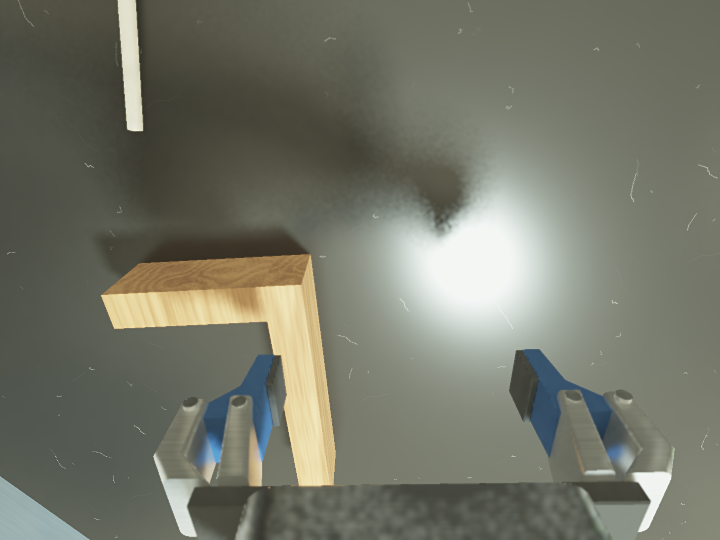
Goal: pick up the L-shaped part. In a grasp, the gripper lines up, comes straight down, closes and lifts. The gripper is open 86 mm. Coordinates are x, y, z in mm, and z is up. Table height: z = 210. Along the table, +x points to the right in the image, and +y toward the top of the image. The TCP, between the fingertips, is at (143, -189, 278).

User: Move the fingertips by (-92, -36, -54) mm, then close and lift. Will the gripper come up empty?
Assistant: Yes

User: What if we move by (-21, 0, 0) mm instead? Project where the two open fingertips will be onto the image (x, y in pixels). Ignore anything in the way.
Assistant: (229, 374) and (456, 370)

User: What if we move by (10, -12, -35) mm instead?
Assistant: (321, 344) and (505, 341)
